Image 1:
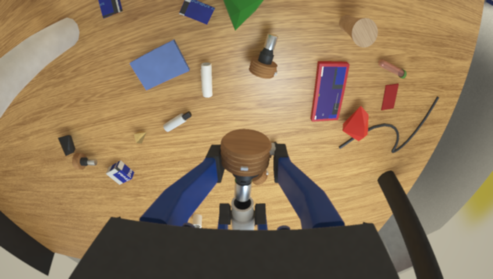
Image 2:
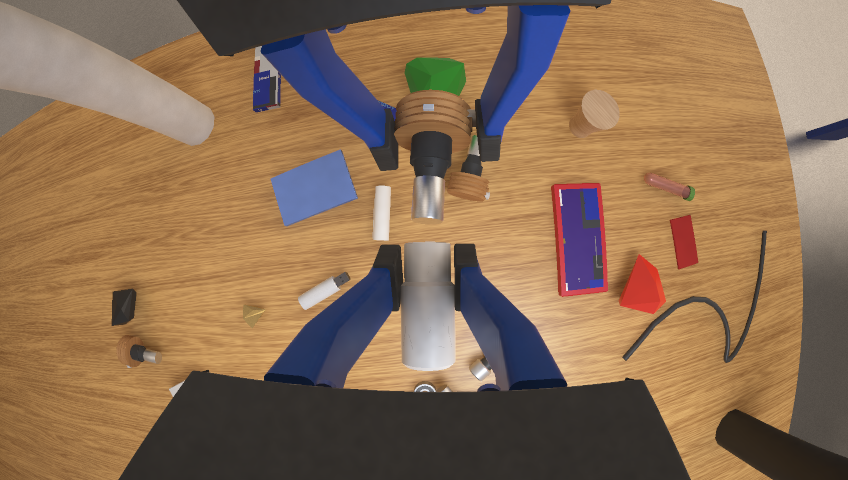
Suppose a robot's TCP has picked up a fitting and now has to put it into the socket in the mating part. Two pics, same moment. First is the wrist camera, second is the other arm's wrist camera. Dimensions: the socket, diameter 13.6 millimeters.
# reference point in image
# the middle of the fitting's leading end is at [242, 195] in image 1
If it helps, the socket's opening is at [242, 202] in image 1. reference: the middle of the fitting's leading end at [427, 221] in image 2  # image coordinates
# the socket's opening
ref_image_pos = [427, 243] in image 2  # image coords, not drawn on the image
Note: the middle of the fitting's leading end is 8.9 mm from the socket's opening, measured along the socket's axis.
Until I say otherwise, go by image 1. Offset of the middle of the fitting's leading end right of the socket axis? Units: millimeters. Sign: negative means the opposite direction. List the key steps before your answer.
Leading end at [242, 195], socket at [242, 202]
Gap along the axis ≈ 8.9 mm
Pushed straight in, it lands at [242, 202]
Its miss has a component of 0.0 px left
Scale that way ≈ 1.24 px/mm
Offset = 0.0 / 1.24 = 0.0 mm
So: 0.0
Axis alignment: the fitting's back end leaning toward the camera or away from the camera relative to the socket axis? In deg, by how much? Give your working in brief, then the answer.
If it were straight, the fitting would be seen about 37° from end-on
It's seen about 43° from end-on
Its back end leans 43 - 37 = 6° away from the camera, so its leading end points toward the camera
So: away, 6°
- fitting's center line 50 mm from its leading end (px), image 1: [246, 142]
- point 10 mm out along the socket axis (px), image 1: [242, 195]
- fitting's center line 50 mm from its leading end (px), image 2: [433, 109]
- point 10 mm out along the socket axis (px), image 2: [427, 218]
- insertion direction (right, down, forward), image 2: [0.01, 1.00, -0.08]
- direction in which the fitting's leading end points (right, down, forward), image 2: [-0.06, 0.98, -0.17]
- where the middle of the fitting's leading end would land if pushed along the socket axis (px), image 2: [427, 243]
